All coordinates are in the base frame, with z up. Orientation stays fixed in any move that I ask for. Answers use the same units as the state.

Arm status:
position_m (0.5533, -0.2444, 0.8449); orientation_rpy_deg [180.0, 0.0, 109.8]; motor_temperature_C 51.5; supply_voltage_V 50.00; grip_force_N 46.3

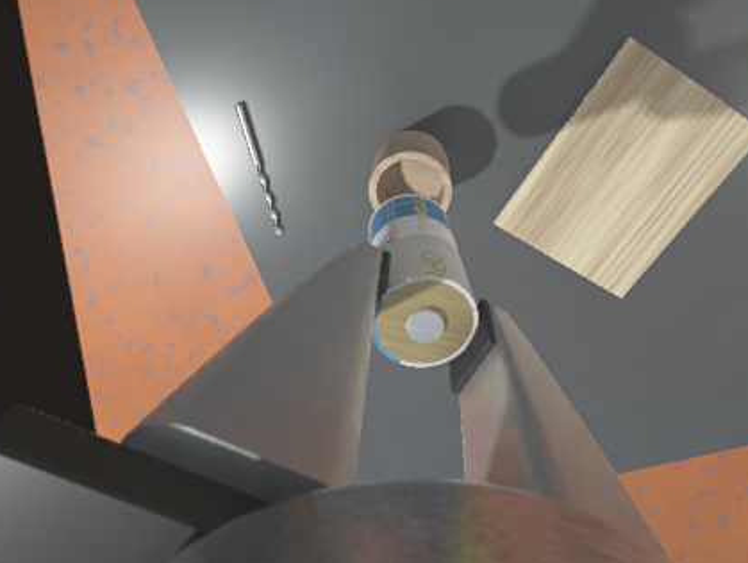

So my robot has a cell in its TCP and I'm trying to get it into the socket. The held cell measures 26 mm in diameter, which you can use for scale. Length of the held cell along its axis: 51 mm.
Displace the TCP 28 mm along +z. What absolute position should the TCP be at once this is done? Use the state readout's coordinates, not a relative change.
(0.5533, -0.2444, 0.8729)
